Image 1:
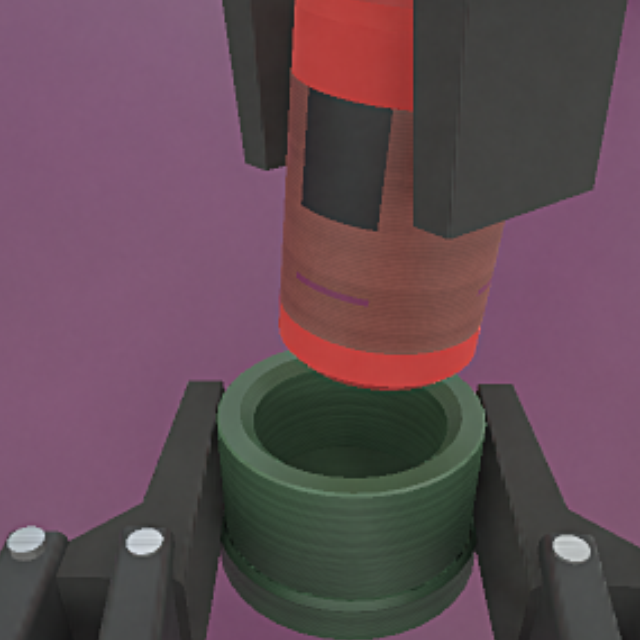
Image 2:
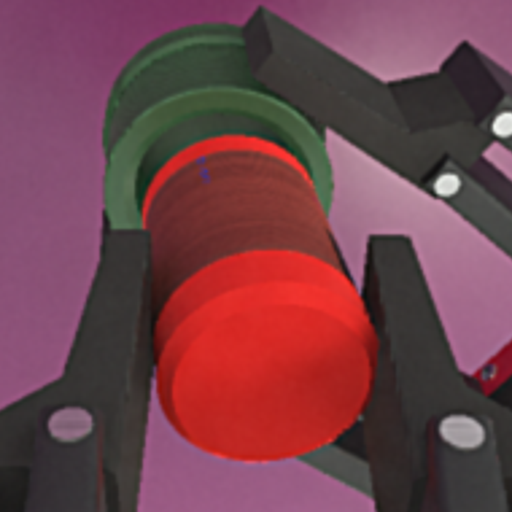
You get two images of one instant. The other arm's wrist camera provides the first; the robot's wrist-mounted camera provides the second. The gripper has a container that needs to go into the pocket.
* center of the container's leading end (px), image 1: [375, 341]
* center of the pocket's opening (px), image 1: [350, 407]
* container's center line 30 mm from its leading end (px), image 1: [402, 146]
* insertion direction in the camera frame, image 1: [0.00, 0.83, 0.57]
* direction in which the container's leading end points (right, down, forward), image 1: [-0.07, 0.80, 0.59]
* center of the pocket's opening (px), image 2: [219, 195]
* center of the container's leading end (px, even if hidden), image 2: [228, 210]
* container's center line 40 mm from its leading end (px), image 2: [263, 349]
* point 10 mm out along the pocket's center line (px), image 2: [221, 224]
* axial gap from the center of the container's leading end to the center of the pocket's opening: 11.6 mm
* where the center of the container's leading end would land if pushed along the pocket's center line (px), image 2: [225, 178]
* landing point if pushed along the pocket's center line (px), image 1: [372, 403]

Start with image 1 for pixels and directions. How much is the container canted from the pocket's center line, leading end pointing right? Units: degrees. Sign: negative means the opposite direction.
-4.3

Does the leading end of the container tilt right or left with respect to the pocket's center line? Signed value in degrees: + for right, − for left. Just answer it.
-4.3
